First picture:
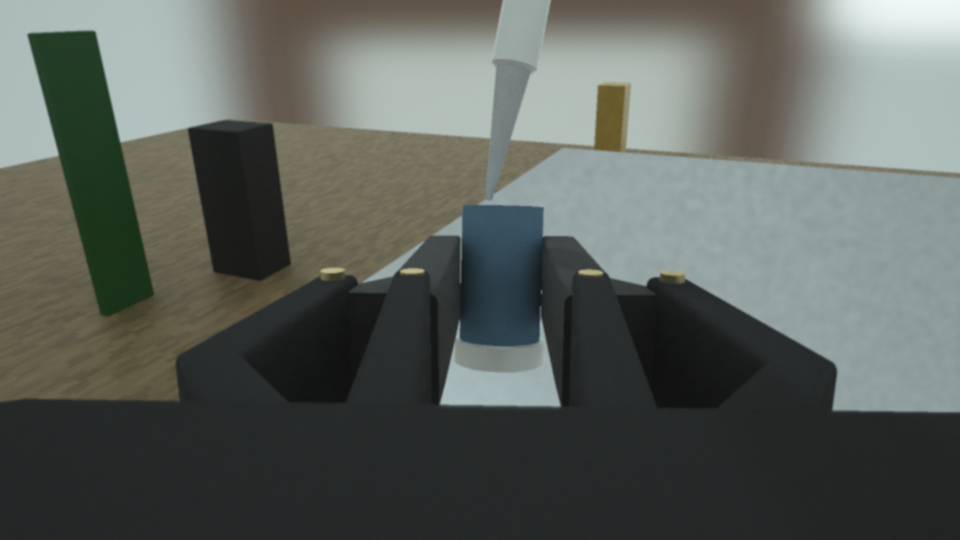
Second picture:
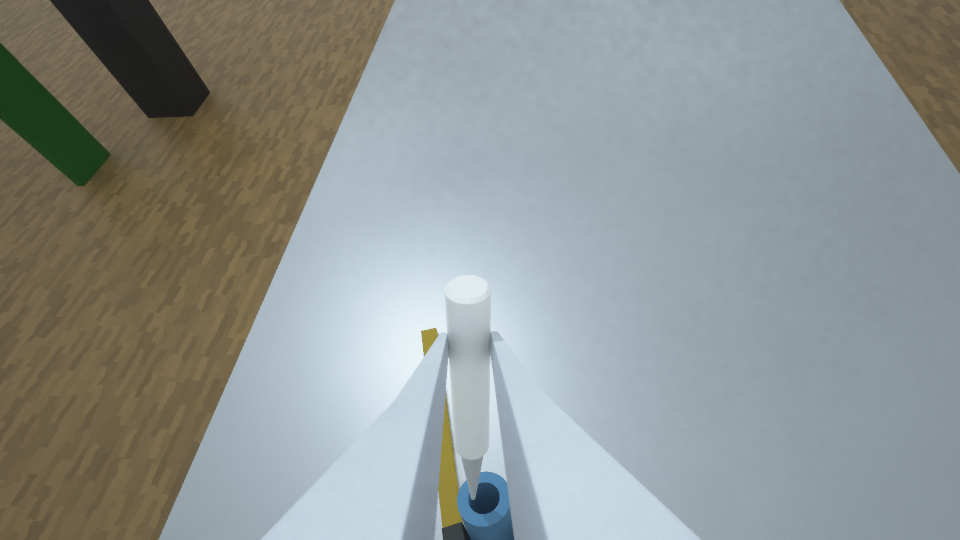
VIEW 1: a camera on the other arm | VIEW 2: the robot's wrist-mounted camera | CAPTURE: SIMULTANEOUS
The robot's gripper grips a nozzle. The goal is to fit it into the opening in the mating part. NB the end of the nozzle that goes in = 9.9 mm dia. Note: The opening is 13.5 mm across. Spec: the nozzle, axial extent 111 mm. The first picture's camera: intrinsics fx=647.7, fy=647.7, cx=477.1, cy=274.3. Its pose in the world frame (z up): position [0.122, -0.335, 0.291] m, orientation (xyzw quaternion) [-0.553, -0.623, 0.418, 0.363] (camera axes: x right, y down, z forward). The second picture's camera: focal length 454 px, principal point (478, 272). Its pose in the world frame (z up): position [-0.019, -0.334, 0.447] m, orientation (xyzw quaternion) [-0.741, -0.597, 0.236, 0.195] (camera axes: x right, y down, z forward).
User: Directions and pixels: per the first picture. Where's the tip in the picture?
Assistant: (488, 200)
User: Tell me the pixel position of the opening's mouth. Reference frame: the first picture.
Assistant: (503, 206)
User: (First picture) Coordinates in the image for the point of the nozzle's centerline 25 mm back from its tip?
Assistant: (505, 112)
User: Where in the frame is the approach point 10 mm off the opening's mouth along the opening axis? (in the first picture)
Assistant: (504, 171)
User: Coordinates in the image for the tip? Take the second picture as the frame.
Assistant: (473, 497)
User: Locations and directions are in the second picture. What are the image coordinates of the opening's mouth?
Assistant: (483, 497)
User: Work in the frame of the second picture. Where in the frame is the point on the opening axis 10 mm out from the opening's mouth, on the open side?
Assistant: (479, 485)
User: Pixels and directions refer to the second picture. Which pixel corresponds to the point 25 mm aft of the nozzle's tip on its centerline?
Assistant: (472, 463)
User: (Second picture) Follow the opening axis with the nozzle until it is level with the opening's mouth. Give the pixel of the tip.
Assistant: (473, 499)
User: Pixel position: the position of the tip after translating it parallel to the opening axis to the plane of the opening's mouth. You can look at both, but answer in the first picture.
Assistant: (488, 206)
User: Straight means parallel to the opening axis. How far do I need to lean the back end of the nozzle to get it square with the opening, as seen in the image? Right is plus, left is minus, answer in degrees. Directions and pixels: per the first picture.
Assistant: -10°
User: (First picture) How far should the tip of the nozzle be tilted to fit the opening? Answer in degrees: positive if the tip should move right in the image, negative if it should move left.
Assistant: +10°
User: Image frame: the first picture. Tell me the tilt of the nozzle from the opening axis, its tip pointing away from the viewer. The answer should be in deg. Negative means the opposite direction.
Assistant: 1
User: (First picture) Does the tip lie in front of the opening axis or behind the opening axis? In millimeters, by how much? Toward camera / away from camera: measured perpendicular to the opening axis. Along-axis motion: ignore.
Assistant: Behind, 1 mm
